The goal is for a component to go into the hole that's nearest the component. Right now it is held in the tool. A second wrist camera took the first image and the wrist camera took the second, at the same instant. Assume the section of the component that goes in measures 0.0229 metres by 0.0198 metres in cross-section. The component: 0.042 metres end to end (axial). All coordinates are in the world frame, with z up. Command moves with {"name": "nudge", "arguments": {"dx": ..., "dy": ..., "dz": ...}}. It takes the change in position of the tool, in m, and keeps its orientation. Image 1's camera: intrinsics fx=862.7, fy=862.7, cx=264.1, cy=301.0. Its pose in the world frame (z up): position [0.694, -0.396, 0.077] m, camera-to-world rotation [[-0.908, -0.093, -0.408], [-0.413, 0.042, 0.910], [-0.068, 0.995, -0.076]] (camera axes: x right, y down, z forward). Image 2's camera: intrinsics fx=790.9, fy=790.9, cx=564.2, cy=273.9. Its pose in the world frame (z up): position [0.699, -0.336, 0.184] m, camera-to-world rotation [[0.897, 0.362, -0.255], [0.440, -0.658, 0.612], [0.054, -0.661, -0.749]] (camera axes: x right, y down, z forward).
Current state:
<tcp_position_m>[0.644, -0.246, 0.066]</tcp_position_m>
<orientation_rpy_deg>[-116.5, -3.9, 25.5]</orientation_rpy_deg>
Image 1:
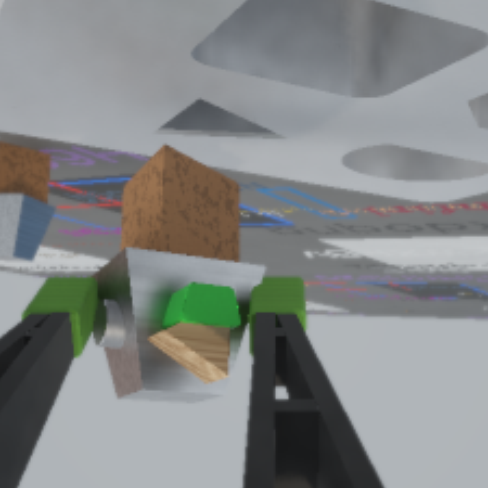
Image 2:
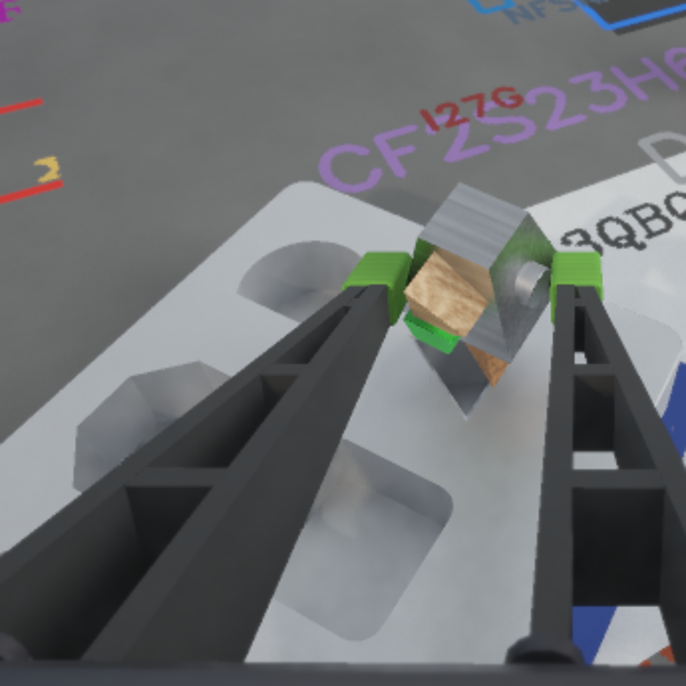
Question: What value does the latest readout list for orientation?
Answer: [-116.5, -3.9, 25.5]
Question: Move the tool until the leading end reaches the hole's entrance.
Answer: {"name": "nudge", "arguments": {"dx": -0.006, "dy": -0.004, "dz": -0.009}}
